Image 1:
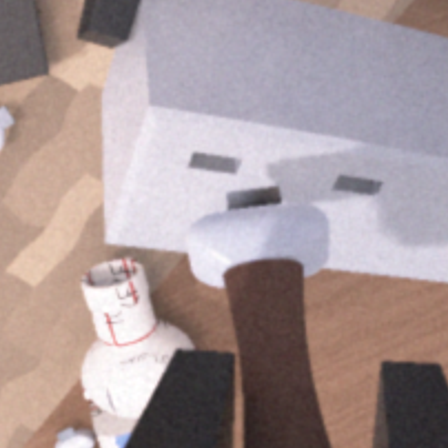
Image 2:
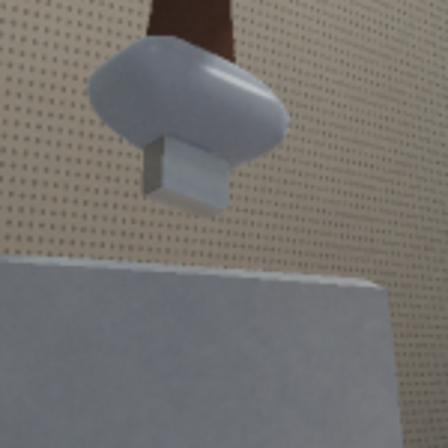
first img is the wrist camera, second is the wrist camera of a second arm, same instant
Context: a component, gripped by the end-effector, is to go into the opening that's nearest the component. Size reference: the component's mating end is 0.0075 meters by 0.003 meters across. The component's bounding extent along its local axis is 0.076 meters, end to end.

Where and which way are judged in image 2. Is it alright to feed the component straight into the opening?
No. Tilt the component's tail end 6° to the left and 3° further from the camera, pivoting on its leading end. Twist it 23° clockwise, as seen from its tail end. Shift the component 3.1 mm to the right and 3.3 mm further from the camera. Then push it straight in.
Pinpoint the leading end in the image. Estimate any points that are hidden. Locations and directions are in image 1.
[253, 196]
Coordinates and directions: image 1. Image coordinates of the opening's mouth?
[215, 164]
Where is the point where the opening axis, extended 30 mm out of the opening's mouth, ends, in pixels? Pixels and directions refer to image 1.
[242, 329]
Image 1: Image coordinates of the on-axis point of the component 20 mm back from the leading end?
[266, 299]
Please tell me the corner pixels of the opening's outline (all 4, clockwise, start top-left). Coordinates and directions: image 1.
[193, 152], [243, 160], [236, 175], [187, 168]
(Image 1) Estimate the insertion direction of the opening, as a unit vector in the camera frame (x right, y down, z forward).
[-0.19, -0.77, 0.60]
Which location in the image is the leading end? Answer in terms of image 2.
[184, 203]
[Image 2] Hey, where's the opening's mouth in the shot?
[226, 299]
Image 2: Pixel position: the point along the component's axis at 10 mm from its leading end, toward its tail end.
[189, 106]
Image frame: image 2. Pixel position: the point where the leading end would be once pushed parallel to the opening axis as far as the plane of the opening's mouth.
[189, 286]
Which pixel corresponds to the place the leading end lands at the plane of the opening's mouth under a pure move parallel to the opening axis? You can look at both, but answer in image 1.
[245, 157]
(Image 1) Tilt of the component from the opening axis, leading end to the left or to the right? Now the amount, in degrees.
3° right
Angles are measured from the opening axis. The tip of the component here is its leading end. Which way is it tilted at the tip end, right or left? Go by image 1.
right
